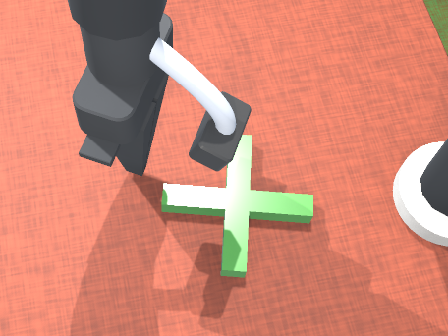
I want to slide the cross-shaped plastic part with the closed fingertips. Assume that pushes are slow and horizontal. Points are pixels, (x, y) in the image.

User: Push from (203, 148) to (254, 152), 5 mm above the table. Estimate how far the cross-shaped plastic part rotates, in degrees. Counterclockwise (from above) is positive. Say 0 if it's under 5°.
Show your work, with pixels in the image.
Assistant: In the image, it goes mostly right.
The center of mass is at (236, 203).
The push's line passes above the center of mass.
Pushing right, above the center of mass, turns it clockwise.
Answer: -24
